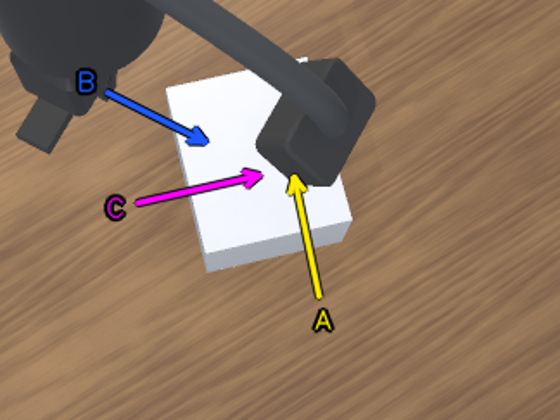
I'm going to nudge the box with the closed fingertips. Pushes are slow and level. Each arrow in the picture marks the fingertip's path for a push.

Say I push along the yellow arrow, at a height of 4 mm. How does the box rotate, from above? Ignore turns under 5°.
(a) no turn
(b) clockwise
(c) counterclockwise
c
